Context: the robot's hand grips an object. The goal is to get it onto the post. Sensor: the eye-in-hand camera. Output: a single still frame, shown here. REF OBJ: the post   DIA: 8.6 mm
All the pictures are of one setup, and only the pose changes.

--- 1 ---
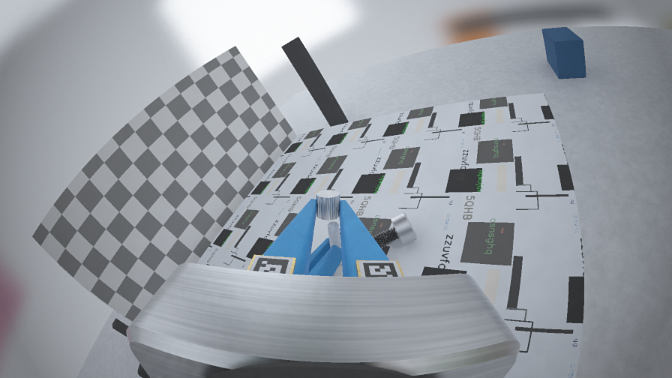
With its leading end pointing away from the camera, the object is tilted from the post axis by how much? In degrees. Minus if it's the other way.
1
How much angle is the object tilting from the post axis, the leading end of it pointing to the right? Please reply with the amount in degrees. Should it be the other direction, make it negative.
-6
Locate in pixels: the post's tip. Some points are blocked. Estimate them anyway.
[332, 223]
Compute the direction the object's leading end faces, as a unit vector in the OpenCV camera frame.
[0.00, 0.95, 0.31]
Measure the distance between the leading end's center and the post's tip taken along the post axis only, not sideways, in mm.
5.8

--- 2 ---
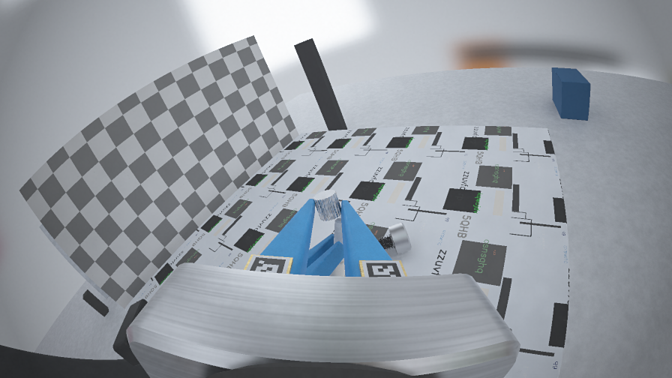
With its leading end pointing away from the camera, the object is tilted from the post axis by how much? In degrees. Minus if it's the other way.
4
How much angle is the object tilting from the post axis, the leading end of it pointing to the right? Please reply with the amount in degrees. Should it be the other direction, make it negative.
20
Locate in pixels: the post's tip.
[340, 219]
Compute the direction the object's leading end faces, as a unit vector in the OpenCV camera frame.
[0.29, 0.90, 0.33]
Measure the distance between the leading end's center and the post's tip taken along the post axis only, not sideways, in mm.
3.1

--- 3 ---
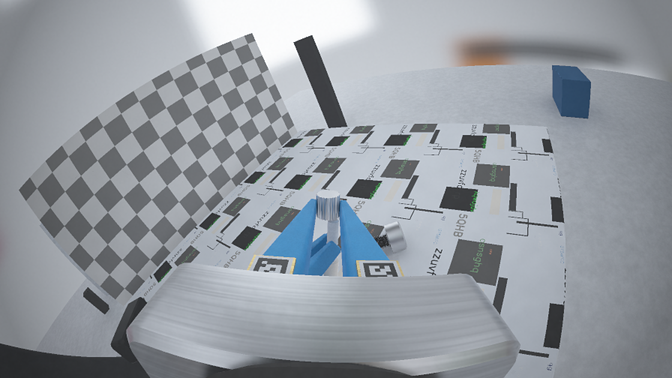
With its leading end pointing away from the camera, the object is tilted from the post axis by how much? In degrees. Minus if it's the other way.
2
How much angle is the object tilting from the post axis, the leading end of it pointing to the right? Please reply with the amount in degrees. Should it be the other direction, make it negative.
2
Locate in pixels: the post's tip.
[333, 219]
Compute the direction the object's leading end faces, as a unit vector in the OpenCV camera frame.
[-0.01, 0.94, 0.33]
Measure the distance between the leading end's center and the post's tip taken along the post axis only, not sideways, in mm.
3.1

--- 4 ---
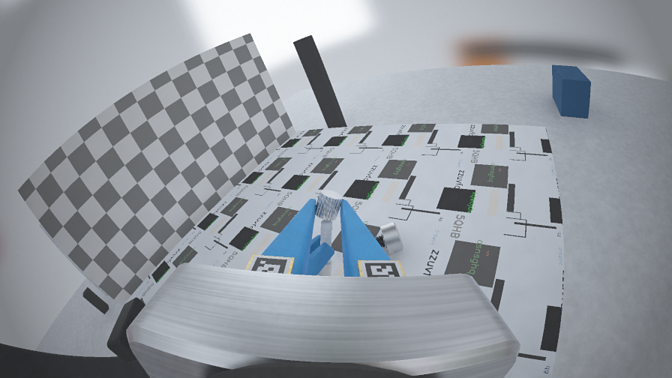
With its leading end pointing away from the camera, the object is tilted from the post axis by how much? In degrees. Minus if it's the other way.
1
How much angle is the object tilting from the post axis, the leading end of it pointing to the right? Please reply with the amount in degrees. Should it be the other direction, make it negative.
-15
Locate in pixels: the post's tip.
[326, 220]
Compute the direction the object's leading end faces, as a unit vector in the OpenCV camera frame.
[-0.30, 0.91, 0.29]
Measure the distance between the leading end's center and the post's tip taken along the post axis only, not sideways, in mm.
4.2

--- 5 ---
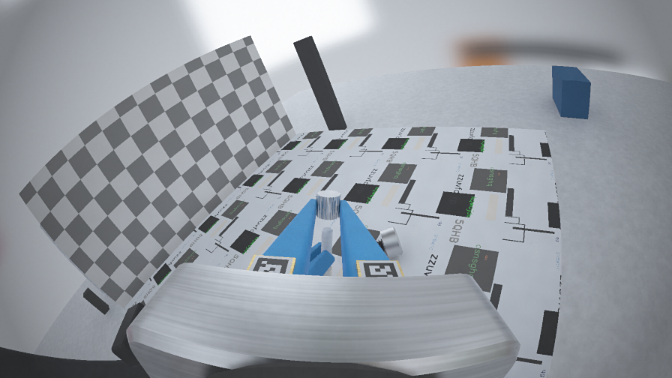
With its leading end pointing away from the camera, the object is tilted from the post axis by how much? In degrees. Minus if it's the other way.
0
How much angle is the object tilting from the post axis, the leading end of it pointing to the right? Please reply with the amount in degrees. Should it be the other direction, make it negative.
0
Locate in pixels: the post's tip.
[327, 229]
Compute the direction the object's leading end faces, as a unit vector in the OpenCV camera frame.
[-0.05, 0.95, 0.30]
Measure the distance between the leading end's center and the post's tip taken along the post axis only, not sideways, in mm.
11.3

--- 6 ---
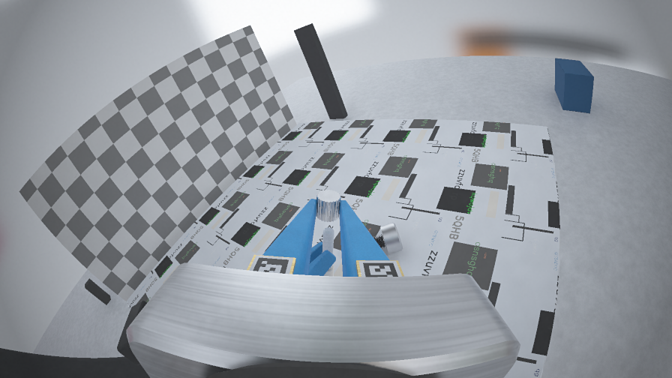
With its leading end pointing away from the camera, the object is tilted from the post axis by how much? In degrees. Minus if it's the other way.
10
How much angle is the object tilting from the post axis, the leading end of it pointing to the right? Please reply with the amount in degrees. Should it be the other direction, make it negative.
-1
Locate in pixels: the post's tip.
[328, 229]
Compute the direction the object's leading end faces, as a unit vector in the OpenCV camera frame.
[-0.07, 0.87, 0.49]
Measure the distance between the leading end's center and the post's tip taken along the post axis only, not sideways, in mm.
11.7

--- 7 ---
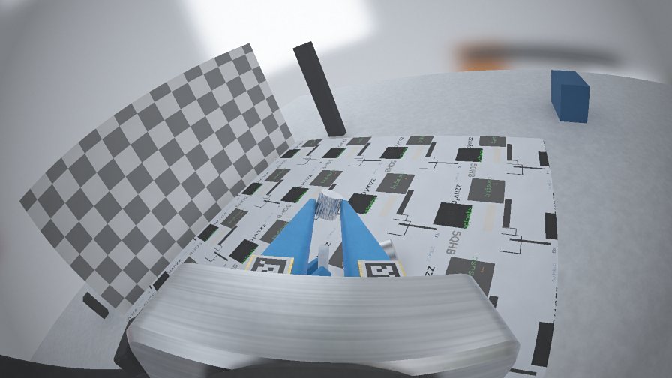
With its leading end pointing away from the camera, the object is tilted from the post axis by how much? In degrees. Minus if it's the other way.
1
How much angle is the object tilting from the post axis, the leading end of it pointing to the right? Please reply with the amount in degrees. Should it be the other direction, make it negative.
-16
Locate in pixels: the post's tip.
[323, 245]
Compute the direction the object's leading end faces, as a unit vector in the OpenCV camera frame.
[-0.32, 0.91, 0.28]
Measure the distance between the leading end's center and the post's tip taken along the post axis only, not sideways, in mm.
25.3

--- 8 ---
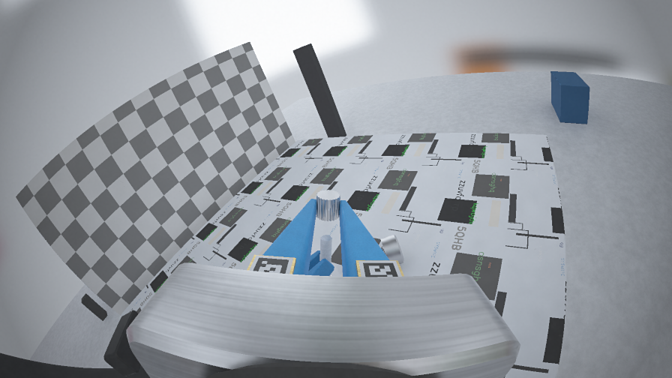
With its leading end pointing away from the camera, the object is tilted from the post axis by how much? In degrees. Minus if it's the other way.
9
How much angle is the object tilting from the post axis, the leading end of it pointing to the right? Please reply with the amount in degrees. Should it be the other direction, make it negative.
1
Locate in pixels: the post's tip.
[326, 236]
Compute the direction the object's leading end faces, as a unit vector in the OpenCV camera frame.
[-0.04, 0.91, 0.41]
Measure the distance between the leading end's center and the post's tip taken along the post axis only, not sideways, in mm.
13.0
